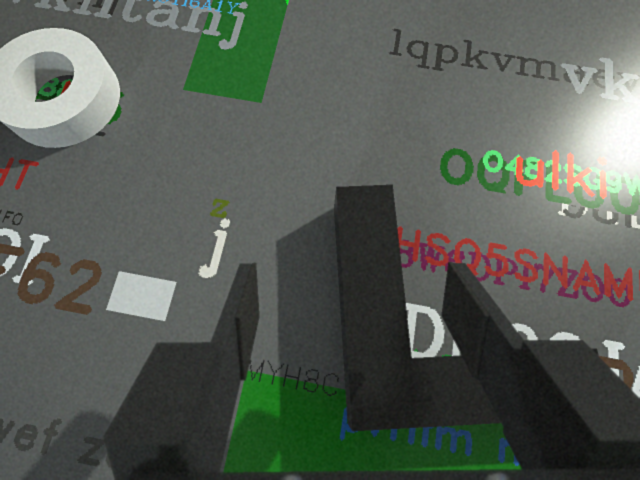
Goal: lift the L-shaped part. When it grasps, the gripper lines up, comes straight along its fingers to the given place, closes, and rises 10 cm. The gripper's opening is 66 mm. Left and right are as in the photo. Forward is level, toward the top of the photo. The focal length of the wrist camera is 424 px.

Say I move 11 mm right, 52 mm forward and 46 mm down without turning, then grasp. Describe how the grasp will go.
It's held firmly, and lifts cleanly.

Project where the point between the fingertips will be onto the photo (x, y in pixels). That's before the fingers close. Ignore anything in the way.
[364, 202]

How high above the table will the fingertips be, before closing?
14 mm

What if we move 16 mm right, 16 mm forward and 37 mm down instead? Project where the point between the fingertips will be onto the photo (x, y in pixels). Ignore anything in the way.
[379, 271]
